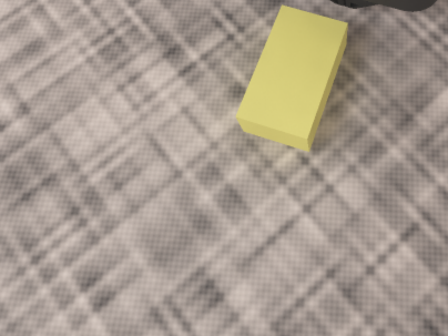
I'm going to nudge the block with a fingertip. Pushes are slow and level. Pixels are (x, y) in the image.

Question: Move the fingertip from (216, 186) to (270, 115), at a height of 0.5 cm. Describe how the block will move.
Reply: It slides along with almost no turn.
